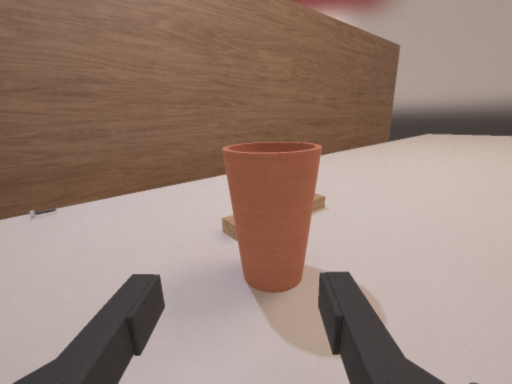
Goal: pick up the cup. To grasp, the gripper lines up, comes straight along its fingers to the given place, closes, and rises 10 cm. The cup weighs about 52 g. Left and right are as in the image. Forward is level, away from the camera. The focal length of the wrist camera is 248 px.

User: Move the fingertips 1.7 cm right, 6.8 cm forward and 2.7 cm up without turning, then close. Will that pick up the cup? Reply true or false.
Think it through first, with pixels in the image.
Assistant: Open fingertips: [222, 182] and [321, 180]
Their height above the table: 7.3 cm
Way in: clear.
The fingers overlap it by 2.2 cm from their tips.
Width at the pads: 5.6 cm
Once gripped, the pads press on it about 10° from head-on.
Weight: about 52 g
Center of mass: [272, 216]
The pads can hold that.
Answer: true

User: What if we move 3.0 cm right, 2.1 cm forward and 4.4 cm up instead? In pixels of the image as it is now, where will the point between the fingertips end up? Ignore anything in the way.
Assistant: [306, 170]

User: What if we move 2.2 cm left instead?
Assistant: [185, 291]

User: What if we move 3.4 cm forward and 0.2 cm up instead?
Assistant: [243, 244]

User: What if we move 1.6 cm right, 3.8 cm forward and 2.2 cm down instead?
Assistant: [273, 277]

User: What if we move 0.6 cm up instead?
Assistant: [239, 276]

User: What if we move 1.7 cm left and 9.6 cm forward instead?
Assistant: [226, 207]

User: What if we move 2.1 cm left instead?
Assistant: [188, 291]

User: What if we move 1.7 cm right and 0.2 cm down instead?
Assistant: [281, 292]
